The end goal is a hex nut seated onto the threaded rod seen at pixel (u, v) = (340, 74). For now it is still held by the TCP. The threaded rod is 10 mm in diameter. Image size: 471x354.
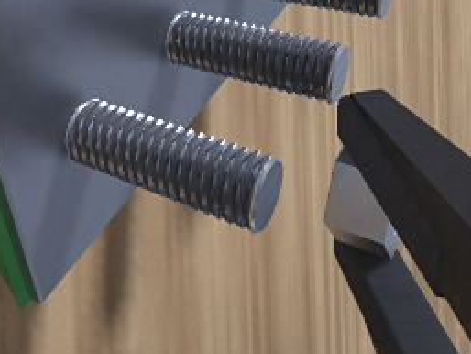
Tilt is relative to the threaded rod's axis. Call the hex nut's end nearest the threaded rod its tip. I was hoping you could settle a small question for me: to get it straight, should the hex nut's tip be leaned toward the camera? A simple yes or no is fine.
Yes
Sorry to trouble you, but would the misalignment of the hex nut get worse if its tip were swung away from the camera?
Yes
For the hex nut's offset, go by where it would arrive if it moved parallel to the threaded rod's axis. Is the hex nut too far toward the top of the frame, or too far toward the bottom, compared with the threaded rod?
Too far toward the bottom
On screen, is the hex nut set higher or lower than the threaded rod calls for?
lower
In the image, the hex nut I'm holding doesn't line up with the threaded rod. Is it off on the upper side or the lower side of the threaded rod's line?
lower
